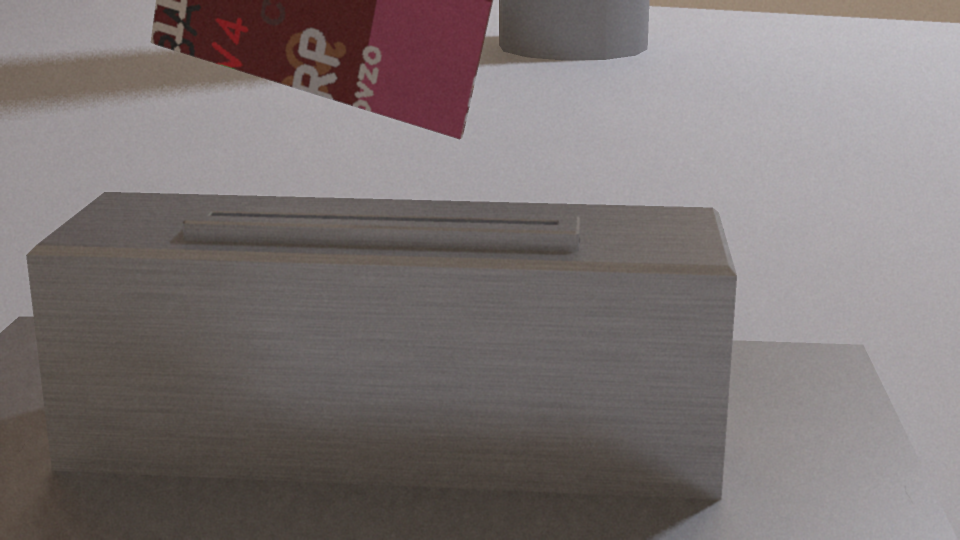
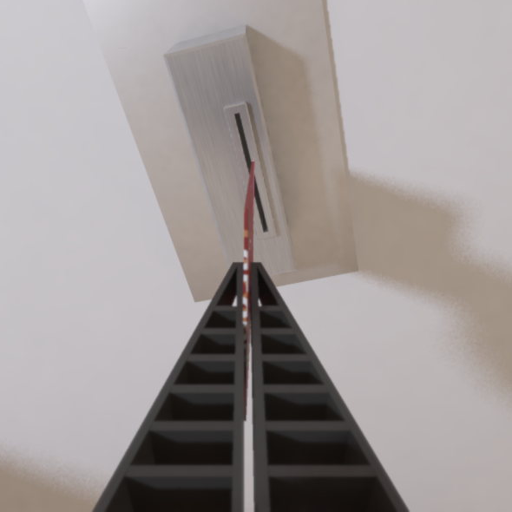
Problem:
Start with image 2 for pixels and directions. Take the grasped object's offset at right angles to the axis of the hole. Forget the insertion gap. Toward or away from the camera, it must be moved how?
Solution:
Toward the camera
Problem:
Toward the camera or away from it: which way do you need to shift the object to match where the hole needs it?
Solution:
Toward
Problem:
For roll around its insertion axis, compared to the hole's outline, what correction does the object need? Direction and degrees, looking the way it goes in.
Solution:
Counterclockwise 14°
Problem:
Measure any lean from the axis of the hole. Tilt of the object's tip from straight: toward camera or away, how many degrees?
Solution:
Away, 12°
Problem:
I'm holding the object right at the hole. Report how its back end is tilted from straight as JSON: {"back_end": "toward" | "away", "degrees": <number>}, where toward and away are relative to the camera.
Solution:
{"back_end": "toward", "degrees": 12}
